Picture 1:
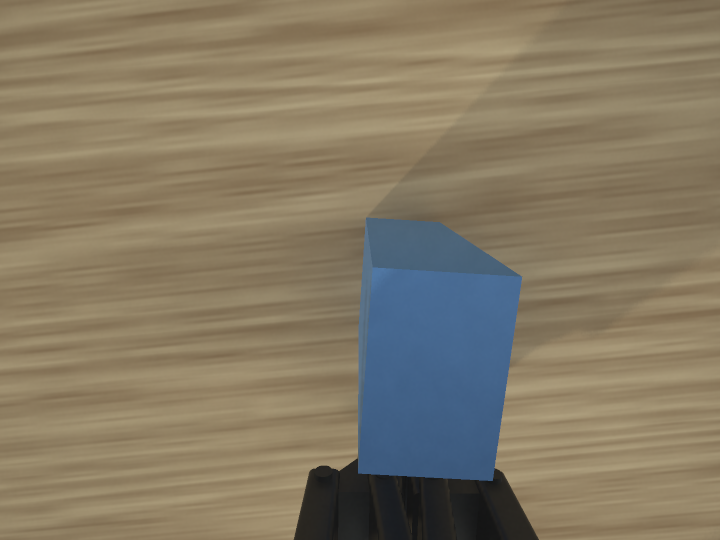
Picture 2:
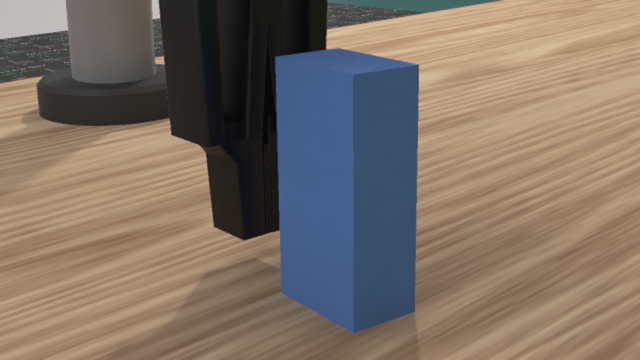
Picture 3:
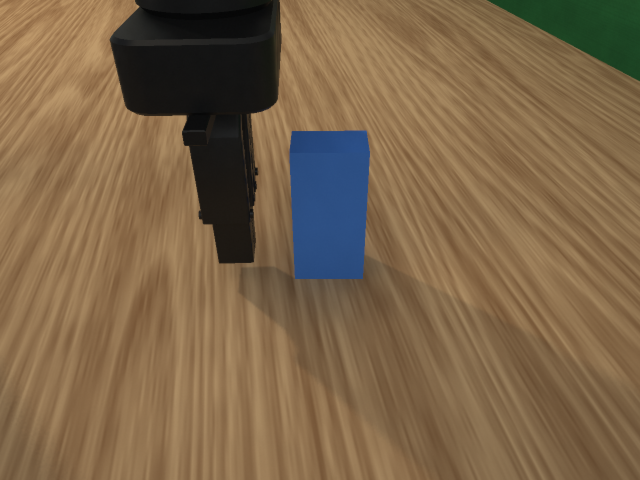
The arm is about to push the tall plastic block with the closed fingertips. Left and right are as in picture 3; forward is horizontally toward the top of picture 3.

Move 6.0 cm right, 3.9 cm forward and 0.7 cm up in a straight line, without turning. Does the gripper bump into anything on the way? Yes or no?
Yes
